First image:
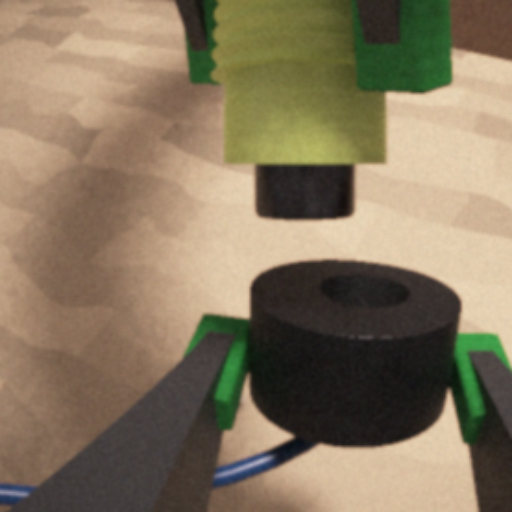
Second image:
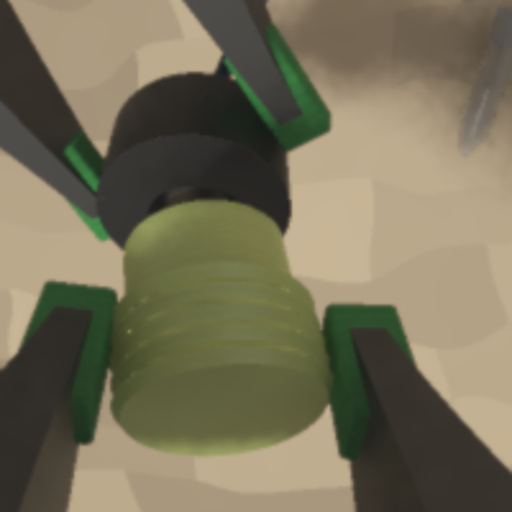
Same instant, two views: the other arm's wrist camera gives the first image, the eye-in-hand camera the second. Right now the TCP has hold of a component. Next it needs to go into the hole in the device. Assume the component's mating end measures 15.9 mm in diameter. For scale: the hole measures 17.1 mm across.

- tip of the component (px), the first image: (305, 215)
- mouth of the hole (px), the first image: (364, 289)
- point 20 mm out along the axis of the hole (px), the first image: (374, 183)
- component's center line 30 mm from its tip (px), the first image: (306, 28)
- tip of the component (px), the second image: (200, 219)
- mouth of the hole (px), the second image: (190, 218)
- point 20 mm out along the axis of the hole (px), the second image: (183, 296)
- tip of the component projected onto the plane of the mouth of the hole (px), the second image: (204, 161)
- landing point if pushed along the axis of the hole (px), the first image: (299, 306)
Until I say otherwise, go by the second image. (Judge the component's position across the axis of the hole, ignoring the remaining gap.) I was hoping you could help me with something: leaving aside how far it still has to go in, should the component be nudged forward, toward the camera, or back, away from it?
back
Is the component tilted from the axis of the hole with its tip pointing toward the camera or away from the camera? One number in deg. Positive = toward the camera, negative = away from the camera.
2.0
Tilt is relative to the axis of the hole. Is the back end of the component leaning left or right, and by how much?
Right, 8.0°
